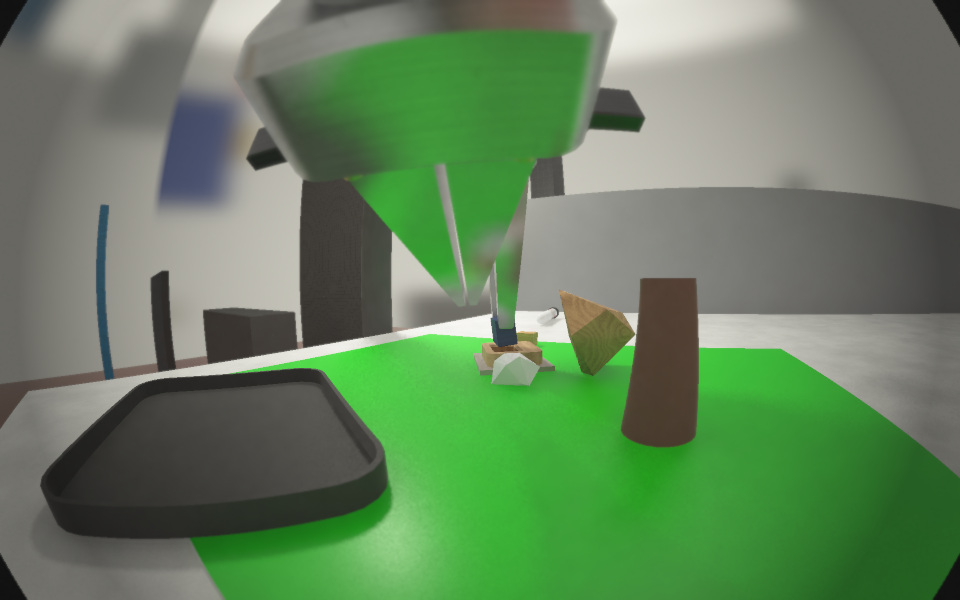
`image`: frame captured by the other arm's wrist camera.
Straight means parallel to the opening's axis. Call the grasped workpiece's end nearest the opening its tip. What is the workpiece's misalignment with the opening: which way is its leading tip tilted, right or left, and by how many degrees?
Right, 7 degrees
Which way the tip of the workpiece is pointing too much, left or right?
It points too much to the right.
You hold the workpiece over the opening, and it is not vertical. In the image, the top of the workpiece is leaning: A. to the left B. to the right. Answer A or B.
A
